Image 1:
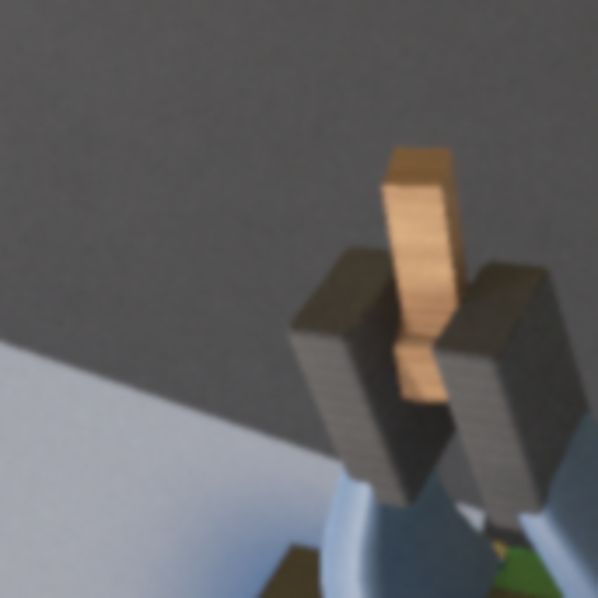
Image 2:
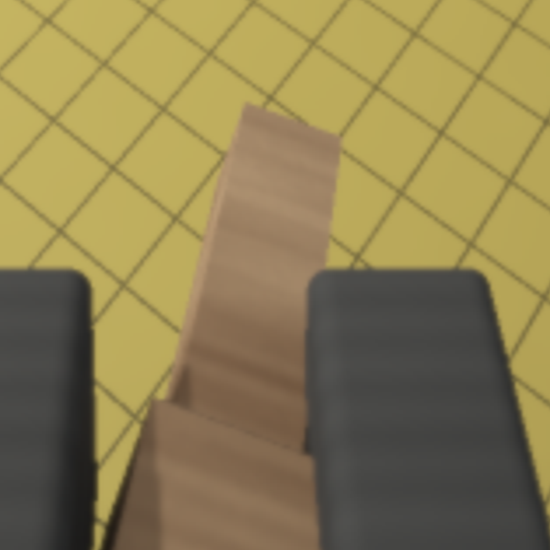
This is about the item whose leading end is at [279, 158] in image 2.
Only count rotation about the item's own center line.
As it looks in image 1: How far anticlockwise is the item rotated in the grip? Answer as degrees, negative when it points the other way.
16

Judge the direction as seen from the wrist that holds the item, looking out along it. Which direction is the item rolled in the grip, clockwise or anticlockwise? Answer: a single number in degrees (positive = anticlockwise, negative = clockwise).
-16

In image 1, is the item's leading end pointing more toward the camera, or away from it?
toward

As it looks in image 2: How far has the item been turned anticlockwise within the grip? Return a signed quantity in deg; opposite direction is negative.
-16
